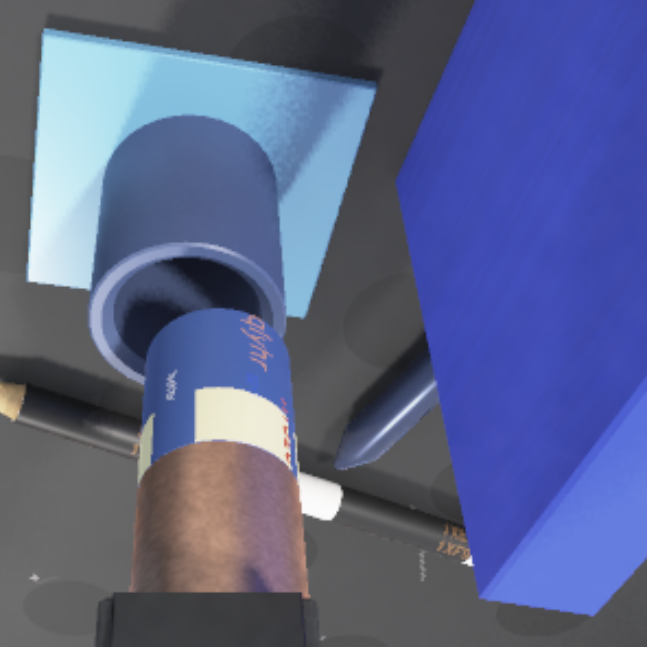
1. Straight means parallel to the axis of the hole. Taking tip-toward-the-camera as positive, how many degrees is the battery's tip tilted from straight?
-4 degrees

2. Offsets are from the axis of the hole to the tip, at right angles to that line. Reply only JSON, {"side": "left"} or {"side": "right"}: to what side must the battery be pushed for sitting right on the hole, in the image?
{"side": "left"}

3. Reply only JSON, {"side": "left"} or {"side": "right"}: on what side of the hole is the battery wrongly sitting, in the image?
{"side": "right"}

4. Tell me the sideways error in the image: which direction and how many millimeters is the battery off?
Right, 4.5 mm

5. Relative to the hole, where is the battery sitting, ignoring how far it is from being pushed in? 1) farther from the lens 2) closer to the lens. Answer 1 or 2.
1

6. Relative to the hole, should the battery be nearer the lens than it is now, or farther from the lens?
Nearer

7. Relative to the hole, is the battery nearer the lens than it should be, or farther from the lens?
Farther
